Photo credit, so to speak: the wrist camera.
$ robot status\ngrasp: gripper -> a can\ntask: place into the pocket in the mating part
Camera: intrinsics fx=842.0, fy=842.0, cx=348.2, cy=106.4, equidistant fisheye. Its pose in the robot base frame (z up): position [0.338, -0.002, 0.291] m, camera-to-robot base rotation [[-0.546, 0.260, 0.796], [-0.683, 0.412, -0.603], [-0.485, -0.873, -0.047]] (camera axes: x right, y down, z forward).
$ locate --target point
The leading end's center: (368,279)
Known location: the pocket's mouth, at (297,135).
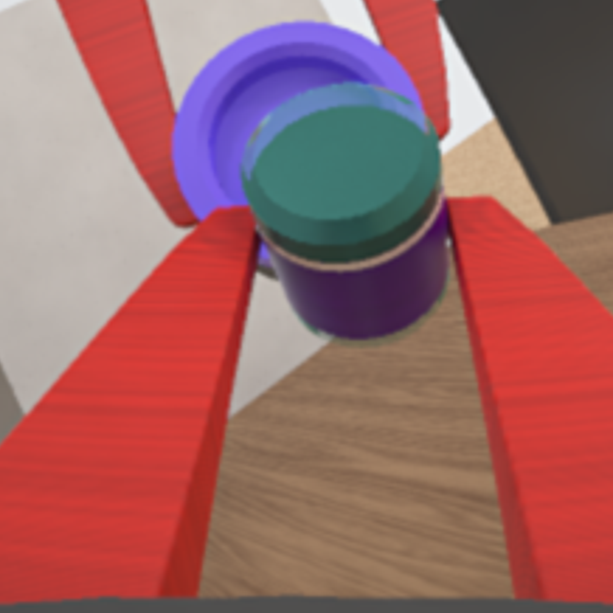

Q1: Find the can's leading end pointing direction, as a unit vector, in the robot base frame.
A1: [0.69, -0.27, -0.67]
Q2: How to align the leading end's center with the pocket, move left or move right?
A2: left
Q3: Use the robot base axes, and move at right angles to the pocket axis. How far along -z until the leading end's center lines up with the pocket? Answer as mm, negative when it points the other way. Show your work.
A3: Move right ≈ -3.7 mm, along [-0.55, -0.81, -0.20]
Move farther from the camera ≈ 29.3 mm, along [0.23, -0.38, 0.89]
z: -3.7 × -0.2 + 29.3 × 0.89 = 26.8 mm
Final answer: -26.8
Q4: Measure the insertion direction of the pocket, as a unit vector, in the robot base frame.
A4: [0.80, -0.45, -0.40]
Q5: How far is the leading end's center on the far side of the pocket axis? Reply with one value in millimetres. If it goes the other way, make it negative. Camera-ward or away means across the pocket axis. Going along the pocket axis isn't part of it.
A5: -29.3
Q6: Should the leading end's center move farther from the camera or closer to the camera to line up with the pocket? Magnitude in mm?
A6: farther, 29.3 mm
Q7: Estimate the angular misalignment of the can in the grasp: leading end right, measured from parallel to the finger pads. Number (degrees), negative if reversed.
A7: 5
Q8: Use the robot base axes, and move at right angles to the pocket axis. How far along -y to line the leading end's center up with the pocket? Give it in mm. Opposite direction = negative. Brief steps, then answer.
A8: Move right ≈ -3.7 mm, along [-0.55, -0.81, -0.20]
Move farther from the camera ≈ 29.3 mm, along [0.23, -0.38, 0.89]
y: -3.7 × -0.81 + 29.3 × -0.38 = -8.1 mm
Final answer: 8.1
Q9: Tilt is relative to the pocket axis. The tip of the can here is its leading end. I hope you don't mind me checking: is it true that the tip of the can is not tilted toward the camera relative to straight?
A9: No
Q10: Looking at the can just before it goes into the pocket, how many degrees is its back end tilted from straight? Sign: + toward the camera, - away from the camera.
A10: -20°
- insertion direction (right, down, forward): [0.06, 0.37, 0.93]
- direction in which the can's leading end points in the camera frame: [0.13, 0.65, 0.74]
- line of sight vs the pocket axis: 21 deg
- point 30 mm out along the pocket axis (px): (270,59)
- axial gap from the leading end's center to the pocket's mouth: 12.5 mm
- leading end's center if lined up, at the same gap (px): (287,107)
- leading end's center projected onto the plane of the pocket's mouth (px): (371,293)
